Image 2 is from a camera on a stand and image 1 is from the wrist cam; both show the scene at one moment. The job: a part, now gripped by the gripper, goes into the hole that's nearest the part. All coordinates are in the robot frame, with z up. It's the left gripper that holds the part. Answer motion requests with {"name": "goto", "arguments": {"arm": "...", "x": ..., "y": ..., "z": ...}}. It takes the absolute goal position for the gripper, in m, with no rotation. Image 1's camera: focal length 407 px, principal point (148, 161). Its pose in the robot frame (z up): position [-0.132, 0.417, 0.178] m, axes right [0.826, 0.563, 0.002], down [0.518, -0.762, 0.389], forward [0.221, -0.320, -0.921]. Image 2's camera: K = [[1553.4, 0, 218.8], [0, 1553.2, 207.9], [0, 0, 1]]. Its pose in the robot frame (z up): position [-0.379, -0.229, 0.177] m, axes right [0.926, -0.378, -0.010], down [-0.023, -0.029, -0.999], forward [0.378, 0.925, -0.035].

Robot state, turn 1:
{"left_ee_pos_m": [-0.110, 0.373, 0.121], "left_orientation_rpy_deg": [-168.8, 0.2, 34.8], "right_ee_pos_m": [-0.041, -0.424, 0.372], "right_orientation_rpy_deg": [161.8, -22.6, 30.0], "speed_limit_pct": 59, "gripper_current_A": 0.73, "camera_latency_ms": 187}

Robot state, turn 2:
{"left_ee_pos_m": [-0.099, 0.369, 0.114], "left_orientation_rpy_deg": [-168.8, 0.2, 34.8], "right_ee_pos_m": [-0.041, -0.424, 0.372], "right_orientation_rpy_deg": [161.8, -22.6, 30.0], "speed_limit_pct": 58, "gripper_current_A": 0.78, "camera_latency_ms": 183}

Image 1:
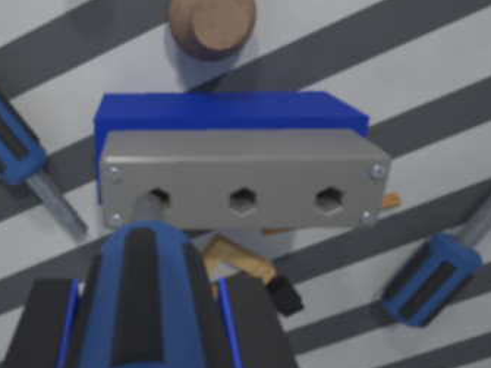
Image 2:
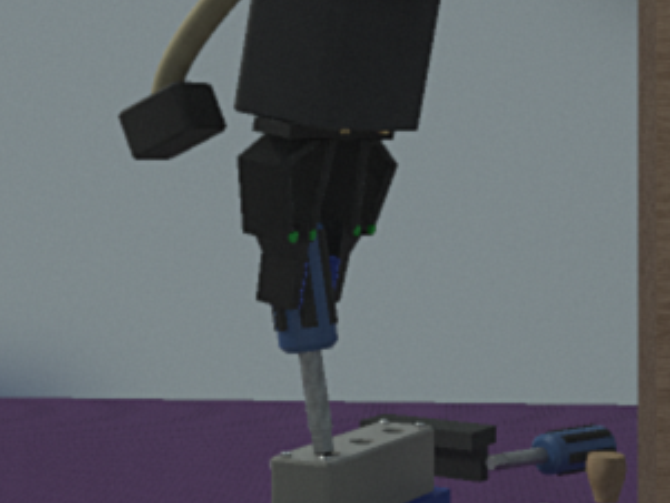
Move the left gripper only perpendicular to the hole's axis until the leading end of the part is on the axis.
{"name": "goto", "arguments": {"arm": "left", "x": -0.096, "y": 0.371, "z": 0.114}}

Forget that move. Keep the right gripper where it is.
{"name": "goto", "arguments": {"arm": "right", "x": -0.041, "y": -0.424, "z": 0.372}}

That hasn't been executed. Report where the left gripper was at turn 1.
[-0.110, 0.373, 0.121]
